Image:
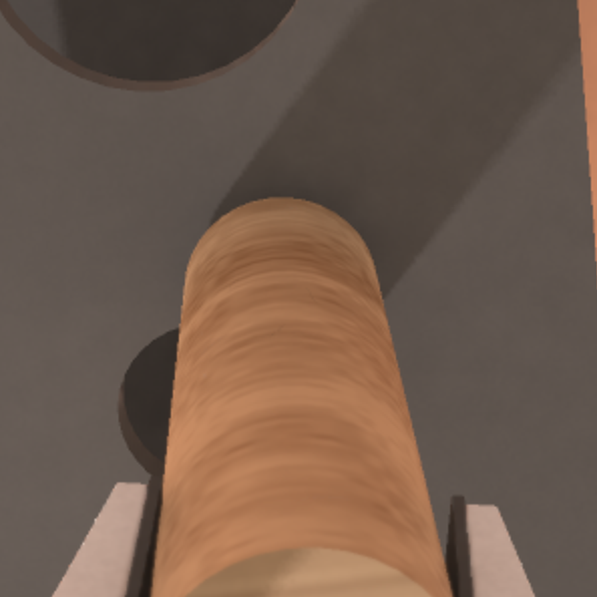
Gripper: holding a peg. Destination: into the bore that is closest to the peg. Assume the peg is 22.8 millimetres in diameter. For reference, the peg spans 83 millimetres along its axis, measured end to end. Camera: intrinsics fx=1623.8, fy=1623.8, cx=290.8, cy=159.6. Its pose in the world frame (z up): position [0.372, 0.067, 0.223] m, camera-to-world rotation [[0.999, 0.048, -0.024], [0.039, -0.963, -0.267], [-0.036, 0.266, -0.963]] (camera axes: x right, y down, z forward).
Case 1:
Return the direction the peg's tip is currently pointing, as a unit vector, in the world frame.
[-0.06, -0.01, -1.00]
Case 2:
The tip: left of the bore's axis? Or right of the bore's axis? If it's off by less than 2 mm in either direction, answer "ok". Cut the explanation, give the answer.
right
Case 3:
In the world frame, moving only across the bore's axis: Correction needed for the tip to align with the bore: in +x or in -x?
-x
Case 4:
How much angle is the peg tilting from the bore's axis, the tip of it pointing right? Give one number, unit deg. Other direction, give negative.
-4
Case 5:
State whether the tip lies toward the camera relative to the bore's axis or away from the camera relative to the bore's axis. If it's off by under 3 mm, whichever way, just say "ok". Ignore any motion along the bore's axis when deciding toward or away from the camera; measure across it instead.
toward
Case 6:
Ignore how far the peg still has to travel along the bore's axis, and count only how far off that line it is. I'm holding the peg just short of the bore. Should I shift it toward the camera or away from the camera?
I should shift it away from the camera.
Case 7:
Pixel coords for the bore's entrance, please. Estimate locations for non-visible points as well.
[212, 411]
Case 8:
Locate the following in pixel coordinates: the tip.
[281, 289]
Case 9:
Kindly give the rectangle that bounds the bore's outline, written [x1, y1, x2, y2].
[117, 322, 306, 497]
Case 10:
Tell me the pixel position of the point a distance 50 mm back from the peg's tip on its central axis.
[293, 482]
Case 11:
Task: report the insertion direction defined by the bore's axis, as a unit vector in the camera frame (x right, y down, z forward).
[0.04, -0.27, 0.96]
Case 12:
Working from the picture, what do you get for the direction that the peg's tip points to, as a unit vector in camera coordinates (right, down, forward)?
[-0.03, -0.26, 0.96]
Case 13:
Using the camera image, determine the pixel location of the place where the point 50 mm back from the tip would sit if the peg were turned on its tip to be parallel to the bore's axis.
[257, 483]
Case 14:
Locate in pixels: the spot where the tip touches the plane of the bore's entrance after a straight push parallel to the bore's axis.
[282, 280]
